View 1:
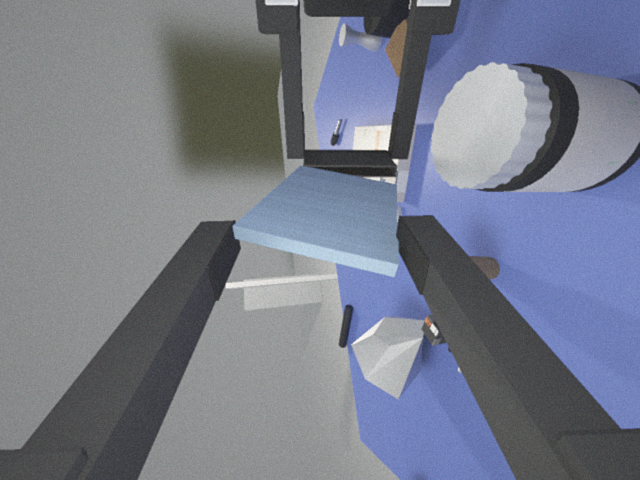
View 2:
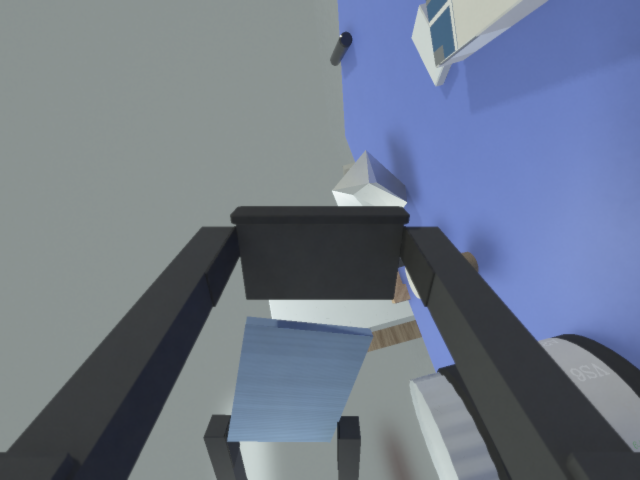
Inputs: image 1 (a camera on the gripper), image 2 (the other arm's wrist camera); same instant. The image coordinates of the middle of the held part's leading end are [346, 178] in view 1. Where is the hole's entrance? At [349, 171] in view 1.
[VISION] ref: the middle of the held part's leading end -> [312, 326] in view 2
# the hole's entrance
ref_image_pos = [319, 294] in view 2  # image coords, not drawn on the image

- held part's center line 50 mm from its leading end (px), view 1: [330, 211]
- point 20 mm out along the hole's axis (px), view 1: [353, 181]
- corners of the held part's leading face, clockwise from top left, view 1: [300, 165], [396, 184], [394, 192], [299, 173]
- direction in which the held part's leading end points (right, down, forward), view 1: [0.23, -0.49, 0.84]
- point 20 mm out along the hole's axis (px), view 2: [319, 330]
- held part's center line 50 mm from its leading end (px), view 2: [291, 398]
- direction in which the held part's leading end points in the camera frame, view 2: [0.23, -0.89, -0.39]
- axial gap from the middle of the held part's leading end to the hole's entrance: 1.7 cm
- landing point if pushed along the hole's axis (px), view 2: [311, 295]
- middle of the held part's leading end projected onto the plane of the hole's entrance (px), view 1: [344, 170]
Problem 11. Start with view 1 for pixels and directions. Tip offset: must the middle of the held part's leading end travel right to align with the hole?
yes
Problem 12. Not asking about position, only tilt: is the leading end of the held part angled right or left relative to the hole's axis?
right
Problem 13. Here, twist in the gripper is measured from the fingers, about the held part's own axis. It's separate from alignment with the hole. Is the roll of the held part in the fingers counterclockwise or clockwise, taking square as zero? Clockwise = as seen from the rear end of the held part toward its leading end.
clockwise
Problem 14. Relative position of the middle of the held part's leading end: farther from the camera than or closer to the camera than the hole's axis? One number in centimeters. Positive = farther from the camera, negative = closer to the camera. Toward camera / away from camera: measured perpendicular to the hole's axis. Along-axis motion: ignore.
-0.2
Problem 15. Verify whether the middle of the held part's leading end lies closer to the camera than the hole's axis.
yes
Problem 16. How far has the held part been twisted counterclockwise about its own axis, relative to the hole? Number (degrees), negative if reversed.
-7
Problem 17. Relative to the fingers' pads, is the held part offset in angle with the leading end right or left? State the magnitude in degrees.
right, 14°
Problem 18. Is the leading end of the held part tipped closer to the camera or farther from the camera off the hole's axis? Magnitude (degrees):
farther, 5°
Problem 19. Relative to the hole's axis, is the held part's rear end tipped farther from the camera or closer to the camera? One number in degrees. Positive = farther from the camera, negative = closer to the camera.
-5
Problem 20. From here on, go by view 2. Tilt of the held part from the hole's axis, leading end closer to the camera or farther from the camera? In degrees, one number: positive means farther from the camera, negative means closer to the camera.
1
